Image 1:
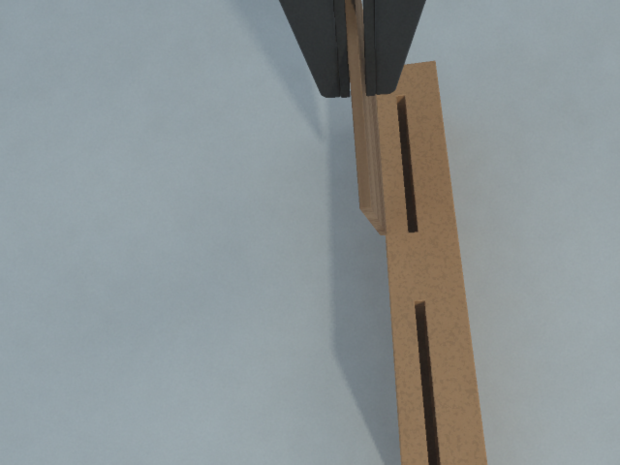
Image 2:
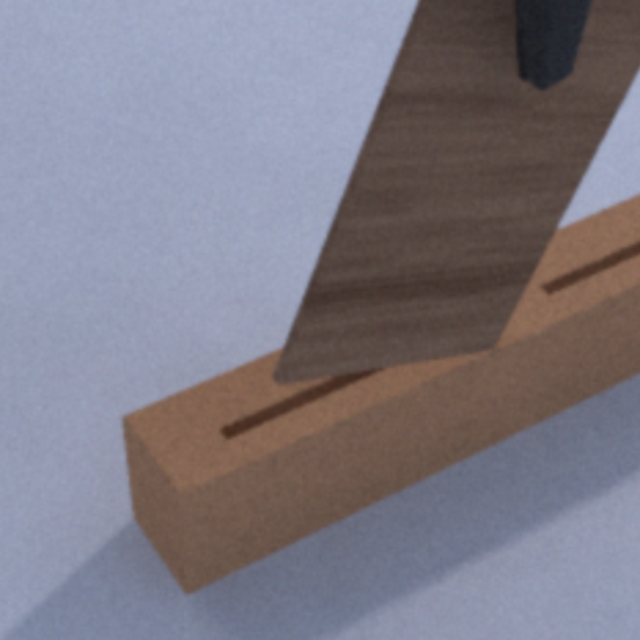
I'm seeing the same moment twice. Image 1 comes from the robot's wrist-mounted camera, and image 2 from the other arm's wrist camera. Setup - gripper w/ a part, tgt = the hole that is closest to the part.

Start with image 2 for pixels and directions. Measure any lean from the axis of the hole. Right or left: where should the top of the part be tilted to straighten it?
left
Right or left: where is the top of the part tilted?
right
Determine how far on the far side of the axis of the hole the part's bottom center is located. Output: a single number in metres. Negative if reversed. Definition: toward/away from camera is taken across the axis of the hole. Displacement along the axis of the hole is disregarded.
-0.0059
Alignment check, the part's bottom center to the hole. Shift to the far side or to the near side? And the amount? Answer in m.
0.0059 m to the far side
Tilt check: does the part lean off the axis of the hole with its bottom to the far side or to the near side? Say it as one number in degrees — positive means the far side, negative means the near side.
-11.9
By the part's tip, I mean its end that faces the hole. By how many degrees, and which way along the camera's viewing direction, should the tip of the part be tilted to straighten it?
11.9° away from the camera
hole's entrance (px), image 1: [406, 159]
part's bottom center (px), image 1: [377, 153]
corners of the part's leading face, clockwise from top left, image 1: [367, 74], [374, 73], [387, 234], [380, 235]
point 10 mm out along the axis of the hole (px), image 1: [405, 145]
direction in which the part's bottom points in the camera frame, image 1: [0.16, 0.07, 0.98]
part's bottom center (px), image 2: [389, 363]
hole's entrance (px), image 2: [343, 380]
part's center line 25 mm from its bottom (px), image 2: [434, 264]
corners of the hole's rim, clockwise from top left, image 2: [218, 428], [450, 325], [459, 334], [226, 439]
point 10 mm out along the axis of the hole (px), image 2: [345, 347]
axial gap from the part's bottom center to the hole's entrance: 0.0126 m
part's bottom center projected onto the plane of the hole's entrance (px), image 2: [384, 404]
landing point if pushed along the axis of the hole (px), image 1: [379, 170]
